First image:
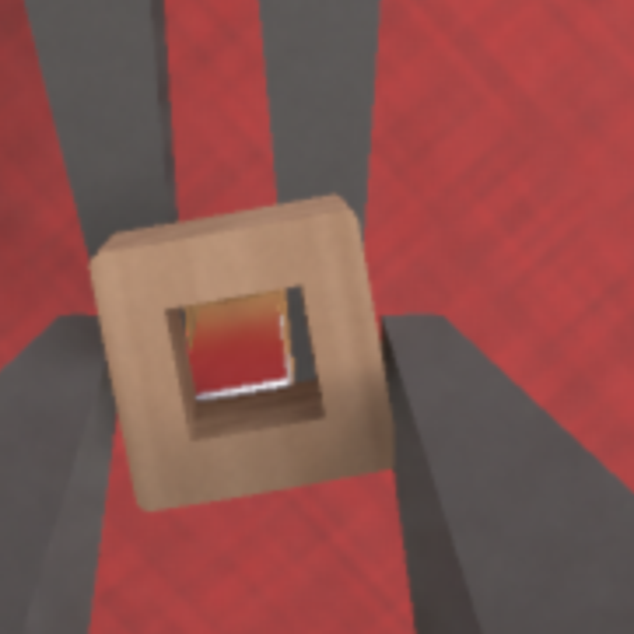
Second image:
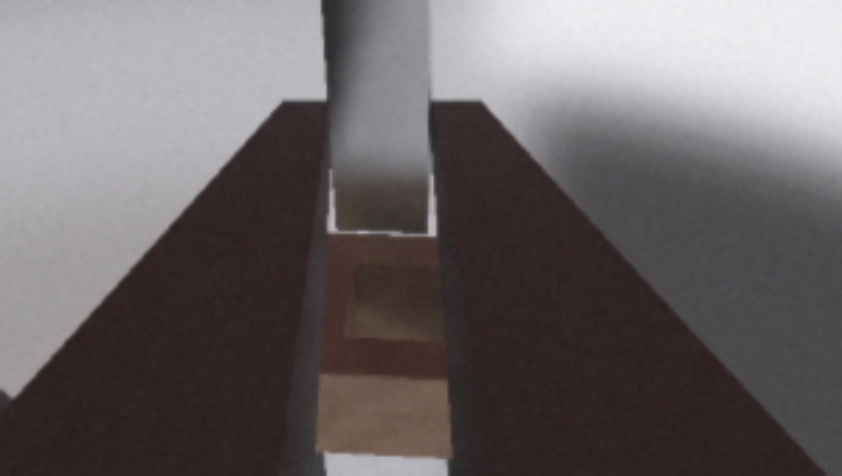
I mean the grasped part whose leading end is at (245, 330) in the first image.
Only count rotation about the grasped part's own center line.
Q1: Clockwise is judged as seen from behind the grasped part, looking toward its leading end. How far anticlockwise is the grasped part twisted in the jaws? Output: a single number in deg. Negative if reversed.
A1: 10
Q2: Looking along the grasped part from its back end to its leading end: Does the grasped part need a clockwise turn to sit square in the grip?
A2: Yes
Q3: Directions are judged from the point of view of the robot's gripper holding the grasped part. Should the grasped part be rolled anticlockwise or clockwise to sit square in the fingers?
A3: Clockwise
